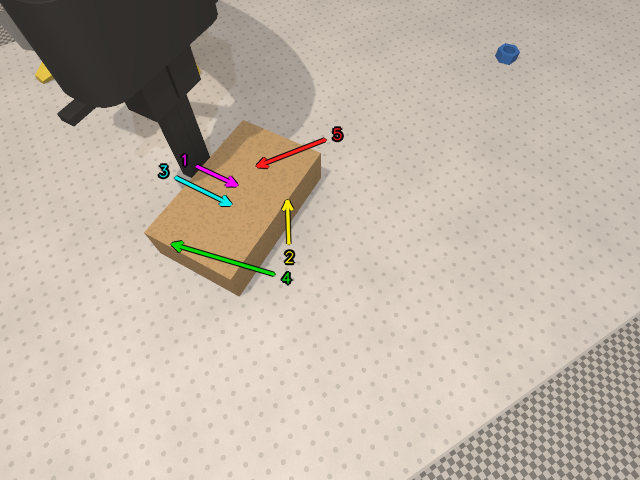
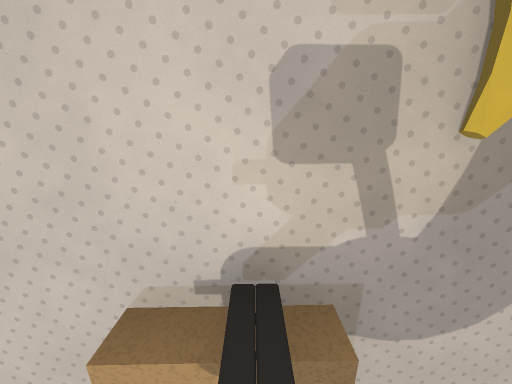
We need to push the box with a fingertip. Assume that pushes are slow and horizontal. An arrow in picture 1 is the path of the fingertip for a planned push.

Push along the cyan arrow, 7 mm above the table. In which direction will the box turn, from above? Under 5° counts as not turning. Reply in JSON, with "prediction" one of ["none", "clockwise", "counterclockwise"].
{"prediction": "none"}
